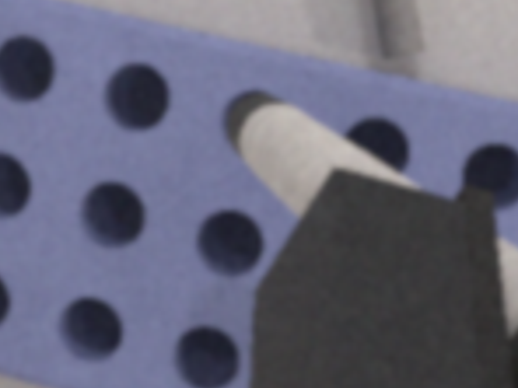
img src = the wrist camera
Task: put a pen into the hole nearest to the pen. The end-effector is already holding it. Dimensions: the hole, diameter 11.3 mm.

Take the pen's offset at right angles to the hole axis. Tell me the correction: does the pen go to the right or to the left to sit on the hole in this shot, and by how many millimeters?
To the left, 2.7 millimeters

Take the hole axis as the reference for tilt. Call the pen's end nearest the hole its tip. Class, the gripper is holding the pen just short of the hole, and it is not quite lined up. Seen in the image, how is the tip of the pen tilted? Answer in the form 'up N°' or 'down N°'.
up 6°

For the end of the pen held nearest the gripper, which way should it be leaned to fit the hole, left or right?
left

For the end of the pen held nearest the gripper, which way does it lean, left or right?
right
